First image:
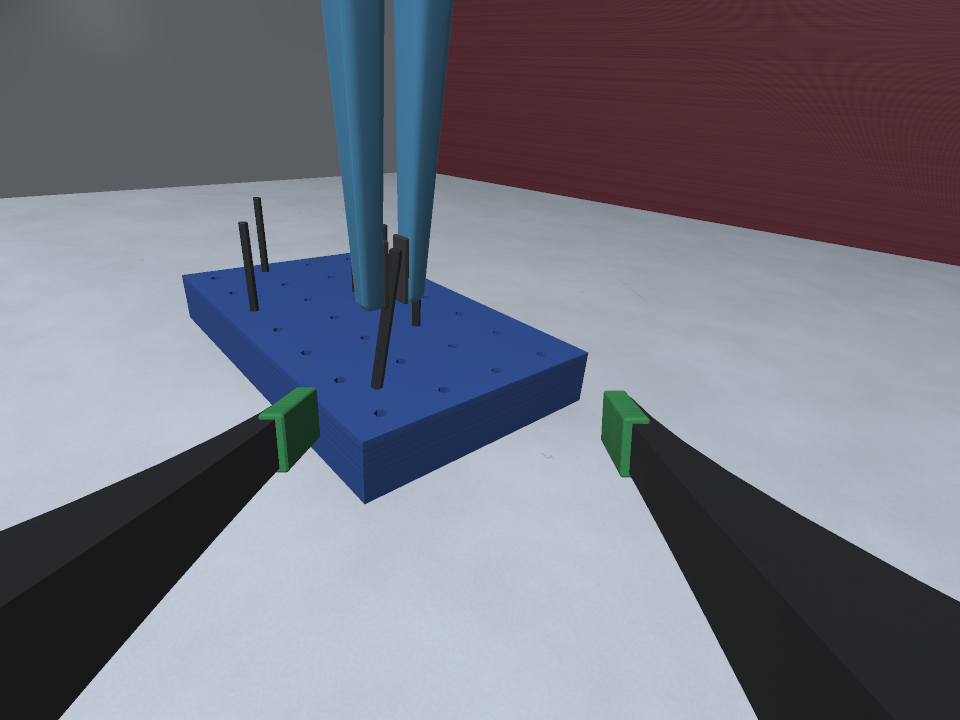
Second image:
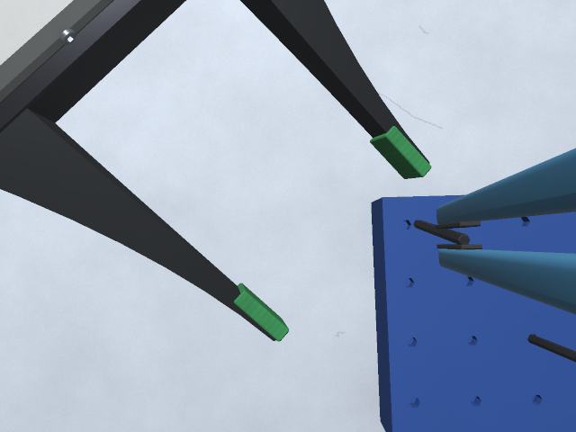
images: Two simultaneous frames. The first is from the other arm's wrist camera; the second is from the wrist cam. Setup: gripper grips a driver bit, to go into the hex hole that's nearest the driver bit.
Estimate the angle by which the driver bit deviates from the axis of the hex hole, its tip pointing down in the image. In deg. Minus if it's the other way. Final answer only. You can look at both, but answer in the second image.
-9
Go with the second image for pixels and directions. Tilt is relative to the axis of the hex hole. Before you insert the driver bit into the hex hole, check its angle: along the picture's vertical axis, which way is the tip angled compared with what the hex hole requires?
Up
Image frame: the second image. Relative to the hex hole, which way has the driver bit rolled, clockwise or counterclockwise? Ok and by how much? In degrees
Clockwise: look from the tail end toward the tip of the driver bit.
0°
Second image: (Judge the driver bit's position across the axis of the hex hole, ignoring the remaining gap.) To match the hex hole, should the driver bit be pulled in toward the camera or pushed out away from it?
Pulled in
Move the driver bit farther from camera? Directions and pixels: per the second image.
No
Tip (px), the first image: (376, 387)
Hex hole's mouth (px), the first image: (380, 413)
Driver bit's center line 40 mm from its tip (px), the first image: (395, 255)
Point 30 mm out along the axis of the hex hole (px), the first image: (379, 321)
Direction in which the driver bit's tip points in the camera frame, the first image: [-0.20, 0.92, 0.35]
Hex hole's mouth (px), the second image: (406, 224)
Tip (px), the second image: (417, 223)
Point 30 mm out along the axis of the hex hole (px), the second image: (432, 221)
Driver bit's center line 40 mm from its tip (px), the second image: (461, 239)
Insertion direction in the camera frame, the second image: [0.01, 0.07, 1.00]
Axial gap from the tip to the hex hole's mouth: 8.1 mm
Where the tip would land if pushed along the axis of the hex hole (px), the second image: (411, 224)
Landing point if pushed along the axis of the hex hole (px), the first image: (377, 410)
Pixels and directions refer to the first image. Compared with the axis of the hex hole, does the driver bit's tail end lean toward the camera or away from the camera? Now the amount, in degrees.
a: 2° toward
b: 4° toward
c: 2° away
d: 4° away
d
